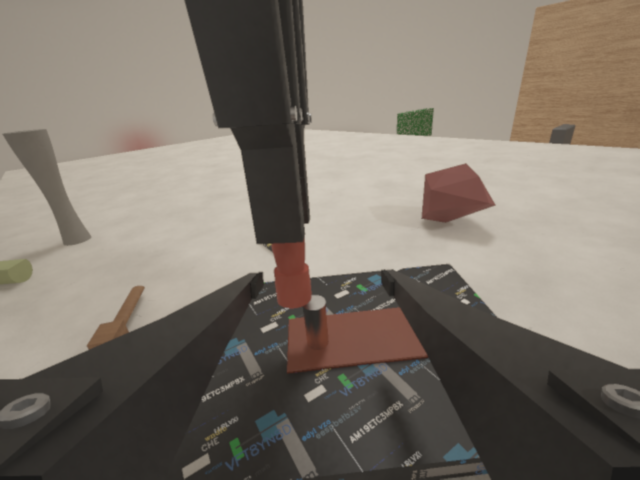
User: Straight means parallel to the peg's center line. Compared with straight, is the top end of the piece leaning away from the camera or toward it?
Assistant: Away
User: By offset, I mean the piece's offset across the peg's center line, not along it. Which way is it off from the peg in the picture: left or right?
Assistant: Left
